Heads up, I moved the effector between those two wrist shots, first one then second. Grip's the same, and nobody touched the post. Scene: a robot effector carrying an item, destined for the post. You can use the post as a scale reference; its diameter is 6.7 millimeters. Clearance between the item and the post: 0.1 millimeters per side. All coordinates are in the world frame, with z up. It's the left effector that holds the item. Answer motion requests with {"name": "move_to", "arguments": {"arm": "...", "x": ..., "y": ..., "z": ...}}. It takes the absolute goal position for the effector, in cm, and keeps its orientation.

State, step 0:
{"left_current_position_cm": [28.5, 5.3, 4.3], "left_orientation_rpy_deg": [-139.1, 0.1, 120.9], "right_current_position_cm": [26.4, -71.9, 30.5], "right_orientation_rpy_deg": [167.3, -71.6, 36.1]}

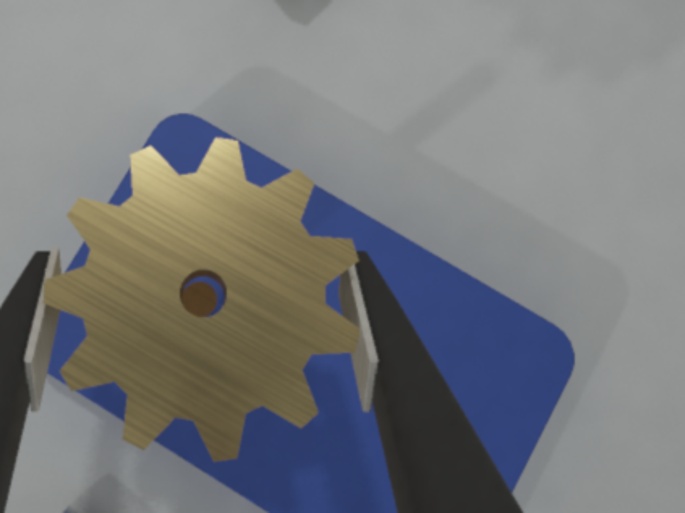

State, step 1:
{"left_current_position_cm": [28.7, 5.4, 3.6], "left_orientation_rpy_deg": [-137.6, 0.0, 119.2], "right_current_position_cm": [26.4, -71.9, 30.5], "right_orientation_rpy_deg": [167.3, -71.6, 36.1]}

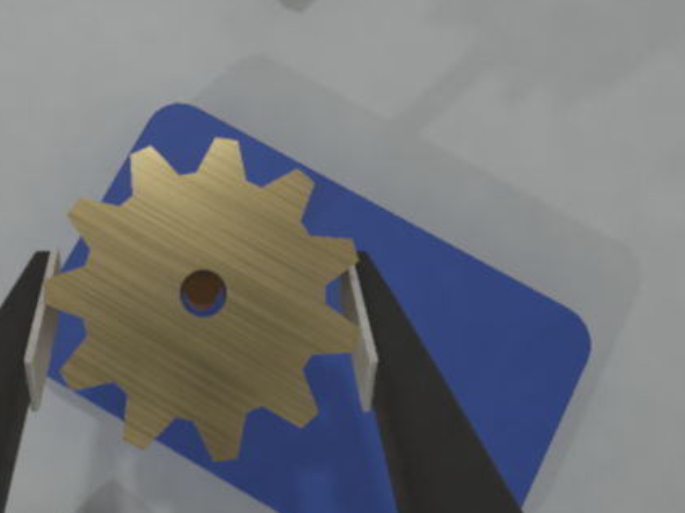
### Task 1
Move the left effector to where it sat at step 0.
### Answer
{"name": "move_to", "arguments": {"arm": "left", "x": 28.5, "y": 5.3, "z": 4.3}}

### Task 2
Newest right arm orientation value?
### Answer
[167.3, -71.6, 36.1]
